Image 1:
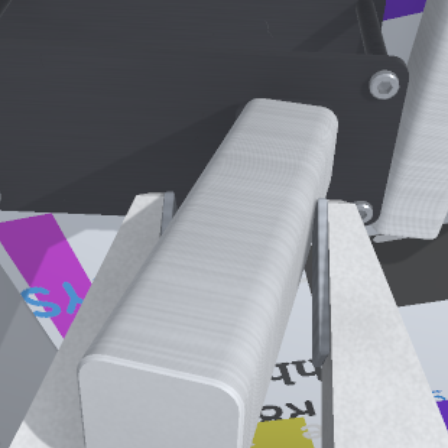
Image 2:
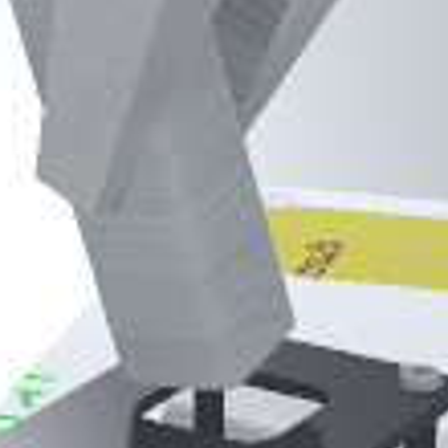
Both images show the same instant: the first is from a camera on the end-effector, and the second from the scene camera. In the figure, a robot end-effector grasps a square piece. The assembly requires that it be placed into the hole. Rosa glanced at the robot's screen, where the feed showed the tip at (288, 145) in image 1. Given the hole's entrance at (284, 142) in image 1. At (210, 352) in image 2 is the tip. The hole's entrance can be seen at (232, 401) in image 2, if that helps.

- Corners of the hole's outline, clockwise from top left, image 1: (235, 96), (341, 101), (329, 184), (233, 179)
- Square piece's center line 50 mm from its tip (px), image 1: (232, 268)
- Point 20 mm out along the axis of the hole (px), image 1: (286, 194)
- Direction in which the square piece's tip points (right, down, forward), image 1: [0.24, -0.50, 0.83]
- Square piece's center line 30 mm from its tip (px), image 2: (158, 173)
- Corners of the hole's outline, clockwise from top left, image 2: (120, 411), (206, 359), (343, 391), (261, 447)
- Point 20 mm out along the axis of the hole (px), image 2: (231, 273)
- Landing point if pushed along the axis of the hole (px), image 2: (211, 395)
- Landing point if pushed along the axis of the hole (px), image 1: (287, 128)
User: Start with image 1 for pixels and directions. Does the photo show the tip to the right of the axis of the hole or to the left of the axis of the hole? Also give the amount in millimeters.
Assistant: Right, 1 mm
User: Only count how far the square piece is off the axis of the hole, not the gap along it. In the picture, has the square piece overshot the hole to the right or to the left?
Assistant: It has overshot to the right.
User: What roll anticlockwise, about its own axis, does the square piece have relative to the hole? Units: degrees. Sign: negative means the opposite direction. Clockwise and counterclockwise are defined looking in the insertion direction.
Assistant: 0
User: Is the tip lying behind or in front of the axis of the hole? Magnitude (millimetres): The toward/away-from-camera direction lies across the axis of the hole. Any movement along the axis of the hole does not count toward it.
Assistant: In front, 4 mm
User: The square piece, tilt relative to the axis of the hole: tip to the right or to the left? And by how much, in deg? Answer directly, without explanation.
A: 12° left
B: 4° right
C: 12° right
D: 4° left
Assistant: C
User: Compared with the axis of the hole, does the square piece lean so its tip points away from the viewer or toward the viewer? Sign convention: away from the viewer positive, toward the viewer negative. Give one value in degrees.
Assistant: +10
